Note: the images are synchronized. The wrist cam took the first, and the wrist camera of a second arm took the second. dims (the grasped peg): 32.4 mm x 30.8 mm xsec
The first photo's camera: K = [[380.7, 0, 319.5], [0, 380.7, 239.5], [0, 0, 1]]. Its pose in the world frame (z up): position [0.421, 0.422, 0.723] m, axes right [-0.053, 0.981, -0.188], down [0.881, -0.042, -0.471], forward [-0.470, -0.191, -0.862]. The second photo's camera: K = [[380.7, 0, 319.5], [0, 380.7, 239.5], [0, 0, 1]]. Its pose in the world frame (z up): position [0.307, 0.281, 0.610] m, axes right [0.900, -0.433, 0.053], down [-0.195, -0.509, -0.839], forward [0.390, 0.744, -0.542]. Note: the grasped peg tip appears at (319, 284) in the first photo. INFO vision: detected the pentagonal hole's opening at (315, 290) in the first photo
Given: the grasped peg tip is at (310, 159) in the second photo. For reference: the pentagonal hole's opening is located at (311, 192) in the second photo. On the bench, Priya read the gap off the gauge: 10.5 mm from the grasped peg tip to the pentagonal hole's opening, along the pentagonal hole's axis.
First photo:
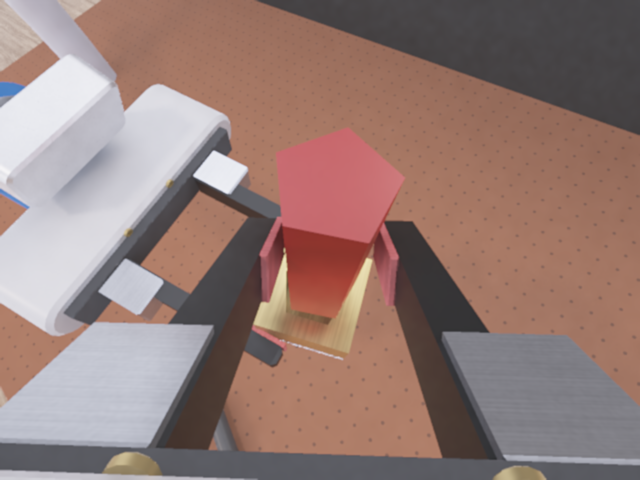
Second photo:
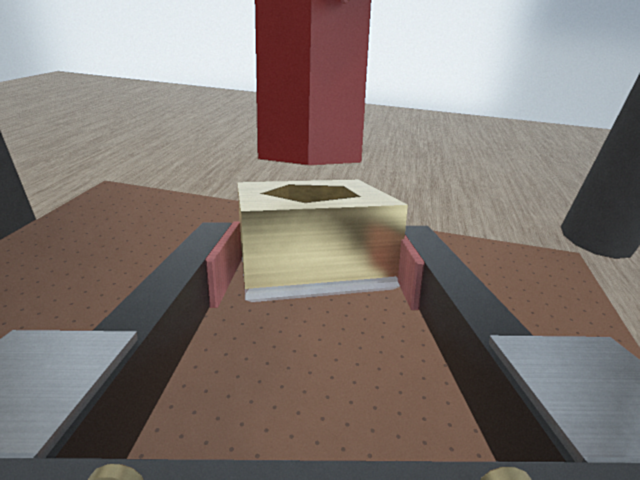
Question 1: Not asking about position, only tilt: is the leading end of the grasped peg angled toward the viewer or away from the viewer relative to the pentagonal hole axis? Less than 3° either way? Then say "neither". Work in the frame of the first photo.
neither

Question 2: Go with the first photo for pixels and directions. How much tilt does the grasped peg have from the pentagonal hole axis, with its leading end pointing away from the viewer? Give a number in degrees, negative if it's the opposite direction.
+1

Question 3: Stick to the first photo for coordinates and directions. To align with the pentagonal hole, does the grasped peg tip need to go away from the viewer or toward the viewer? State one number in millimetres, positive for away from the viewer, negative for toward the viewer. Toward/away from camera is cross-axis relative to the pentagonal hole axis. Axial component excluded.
-0.3

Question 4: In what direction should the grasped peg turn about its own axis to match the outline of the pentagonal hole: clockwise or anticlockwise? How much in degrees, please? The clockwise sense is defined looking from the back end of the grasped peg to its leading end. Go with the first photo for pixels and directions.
5° clockwise

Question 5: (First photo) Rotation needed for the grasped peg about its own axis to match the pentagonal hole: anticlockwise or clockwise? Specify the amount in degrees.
5° clockwise

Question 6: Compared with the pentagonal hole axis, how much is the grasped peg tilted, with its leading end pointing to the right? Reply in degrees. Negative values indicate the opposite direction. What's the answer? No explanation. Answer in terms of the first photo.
0

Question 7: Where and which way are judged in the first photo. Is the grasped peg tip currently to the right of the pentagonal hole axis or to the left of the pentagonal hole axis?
Right

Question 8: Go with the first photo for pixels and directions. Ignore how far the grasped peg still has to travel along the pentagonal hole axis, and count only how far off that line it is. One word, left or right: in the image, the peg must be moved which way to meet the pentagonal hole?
left
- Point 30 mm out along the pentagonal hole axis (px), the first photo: (318, 270)
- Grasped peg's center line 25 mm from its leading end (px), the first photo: (322, 266)
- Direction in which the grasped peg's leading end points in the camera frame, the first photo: [-0.05, 0.38, 0.92]
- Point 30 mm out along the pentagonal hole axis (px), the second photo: (312, 94)
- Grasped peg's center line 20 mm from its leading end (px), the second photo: (311, 93)
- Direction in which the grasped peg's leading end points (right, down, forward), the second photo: [-0.03, 0.95, 0.31]
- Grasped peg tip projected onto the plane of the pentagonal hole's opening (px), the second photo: (309, 191)
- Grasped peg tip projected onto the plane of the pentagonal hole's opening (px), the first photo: (318, 290)

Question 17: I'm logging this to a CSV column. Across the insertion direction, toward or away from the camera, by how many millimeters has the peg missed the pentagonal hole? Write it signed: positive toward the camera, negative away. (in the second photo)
-1.1

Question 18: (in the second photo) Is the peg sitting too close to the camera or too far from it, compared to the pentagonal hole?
Too far
